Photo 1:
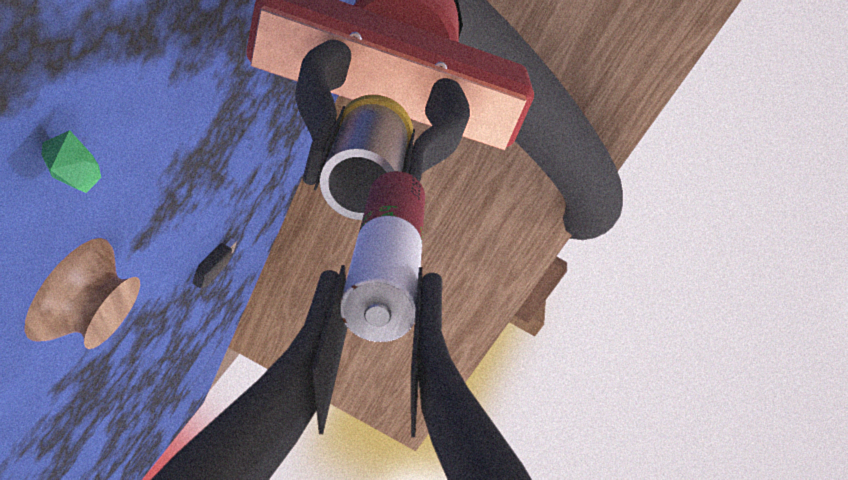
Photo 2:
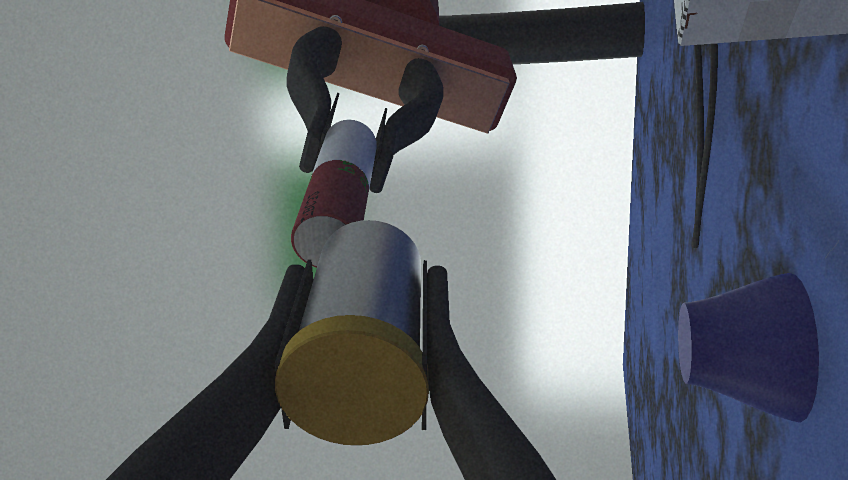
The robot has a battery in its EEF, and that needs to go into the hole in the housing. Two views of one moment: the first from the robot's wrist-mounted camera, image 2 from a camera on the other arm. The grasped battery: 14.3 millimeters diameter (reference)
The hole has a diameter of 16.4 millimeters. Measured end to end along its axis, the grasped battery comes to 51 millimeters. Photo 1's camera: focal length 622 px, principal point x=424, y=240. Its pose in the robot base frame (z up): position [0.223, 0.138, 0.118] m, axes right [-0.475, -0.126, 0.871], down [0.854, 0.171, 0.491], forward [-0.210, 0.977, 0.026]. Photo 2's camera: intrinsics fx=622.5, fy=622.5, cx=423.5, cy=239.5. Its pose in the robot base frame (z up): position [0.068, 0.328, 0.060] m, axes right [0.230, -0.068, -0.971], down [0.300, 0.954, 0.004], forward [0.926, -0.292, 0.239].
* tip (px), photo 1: x=397, y=196
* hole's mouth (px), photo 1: x=359, y=185
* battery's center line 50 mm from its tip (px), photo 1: x=378, y=312
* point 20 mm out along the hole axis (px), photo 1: x=348, y=225
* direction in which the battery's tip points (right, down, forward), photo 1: [0.03, -0.49, 0.87]
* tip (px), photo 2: x=324, y=242
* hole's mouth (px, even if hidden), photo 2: x=370, y=264
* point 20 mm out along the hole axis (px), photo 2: x=377, y=218
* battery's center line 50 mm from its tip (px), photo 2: x=350, y=143
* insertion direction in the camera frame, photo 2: [0.00, 0.50, -0.87]
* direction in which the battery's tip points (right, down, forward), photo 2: [-0.01, 0.54, -0.84]
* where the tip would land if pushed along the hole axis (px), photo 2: x=321, y=253
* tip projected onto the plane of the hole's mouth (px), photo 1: x=398, y=188

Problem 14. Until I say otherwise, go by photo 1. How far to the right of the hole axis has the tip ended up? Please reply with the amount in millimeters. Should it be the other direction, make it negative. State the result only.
10.0

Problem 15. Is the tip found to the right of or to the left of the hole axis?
right

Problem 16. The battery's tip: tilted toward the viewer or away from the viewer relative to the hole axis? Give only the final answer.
away

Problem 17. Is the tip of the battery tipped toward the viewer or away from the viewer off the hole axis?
away

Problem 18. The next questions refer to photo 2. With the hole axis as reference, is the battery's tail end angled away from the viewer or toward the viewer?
toward

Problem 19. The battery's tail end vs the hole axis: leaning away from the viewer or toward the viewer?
toward
